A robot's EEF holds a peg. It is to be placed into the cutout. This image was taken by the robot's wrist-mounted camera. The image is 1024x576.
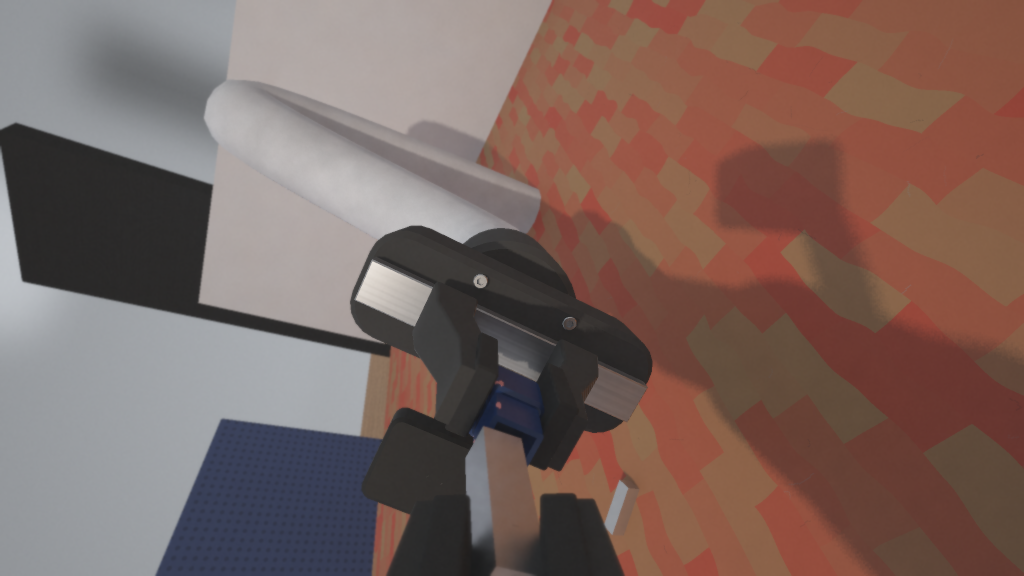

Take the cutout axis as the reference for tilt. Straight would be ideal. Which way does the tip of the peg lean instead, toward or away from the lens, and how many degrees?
Toward the lens, 9°

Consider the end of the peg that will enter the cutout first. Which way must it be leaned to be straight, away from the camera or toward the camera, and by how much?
Away from the camera, 9°

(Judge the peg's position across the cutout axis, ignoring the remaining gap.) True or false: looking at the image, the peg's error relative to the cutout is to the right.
False

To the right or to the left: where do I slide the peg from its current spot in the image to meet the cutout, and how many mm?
To the right, 3.0 mm

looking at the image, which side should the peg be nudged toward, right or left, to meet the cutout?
right

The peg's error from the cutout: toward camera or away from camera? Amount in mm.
Toward camera, 1.3 mm.

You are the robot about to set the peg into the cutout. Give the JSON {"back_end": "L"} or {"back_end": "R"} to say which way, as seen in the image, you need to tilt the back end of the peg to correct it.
{"back_end": "L"}
